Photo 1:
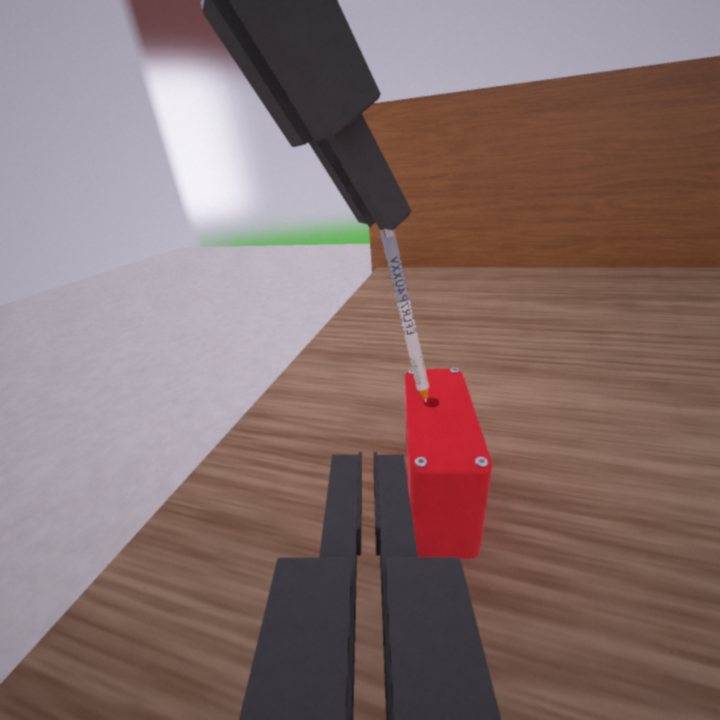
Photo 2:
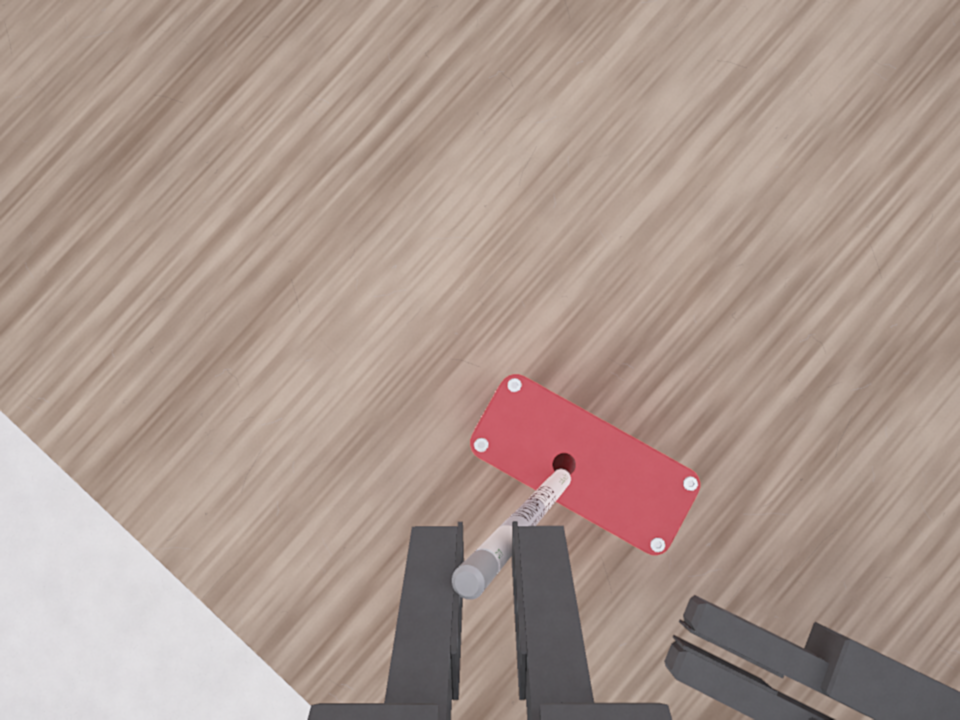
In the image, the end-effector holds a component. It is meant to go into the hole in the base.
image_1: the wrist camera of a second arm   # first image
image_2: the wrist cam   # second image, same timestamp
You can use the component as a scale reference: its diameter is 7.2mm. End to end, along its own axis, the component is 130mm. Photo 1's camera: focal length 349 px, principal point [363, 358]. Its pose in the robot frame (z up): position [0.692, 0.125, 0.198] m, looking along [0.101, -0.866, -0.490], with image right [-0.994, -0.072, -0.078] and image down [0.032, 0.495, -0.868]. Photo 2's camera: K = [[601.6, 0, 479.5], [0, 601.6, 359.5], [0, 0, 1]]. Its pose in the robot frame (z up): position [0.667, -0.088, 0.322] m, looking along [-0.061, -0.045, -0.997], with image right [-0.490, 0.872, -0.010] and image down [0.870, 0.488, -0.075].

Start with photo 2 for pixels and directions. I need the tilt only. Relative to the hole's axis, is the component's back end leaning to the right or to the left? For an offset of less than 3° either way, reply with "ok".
Left
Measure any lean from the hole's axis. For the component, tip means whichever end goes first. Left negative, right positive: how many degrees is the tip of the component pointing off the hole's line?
16°
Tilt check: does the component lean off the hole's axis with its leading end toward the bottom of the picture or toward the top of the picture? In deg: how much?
4° up
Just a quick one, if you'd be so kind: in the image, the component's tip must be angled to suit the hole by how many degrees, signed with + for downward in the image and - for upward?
+4°
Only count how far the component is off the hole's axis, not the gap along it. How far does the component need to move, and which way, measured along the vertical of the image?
3.9 mm toward the top
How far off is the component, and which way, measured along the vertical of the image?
3.9 mm toward the bottom
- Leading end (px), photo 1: [426, 401]
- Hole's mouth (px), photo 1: [431, 402]
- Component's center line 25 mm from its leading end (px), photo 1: [417, 362]
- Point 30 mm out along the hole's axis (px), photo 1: [432, 359]
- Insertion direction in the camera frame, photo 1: [0.08, 0.87, 0.49]
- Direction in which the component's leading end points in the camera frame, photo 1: [0.25, 0.93, 0.26]
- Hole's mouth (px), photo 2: [564, 464]
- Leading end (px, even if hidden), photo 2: [565, 474]
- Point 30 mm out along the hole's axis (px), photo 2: [574, 472]
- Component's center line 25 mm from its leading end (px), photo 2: [554, 486]
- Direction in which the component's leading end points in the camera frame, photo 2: [0.29, 0.01, 0.96]
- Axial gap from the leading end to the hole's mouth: 2.1 mm
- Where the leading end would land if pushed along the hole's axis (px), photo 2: [564, 474]
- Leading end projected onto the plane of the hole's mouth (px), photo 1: [426, 404]
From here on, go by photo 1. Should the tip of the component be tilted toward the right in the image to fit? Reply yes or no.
no
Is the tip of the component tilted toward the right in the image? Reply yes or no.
yes
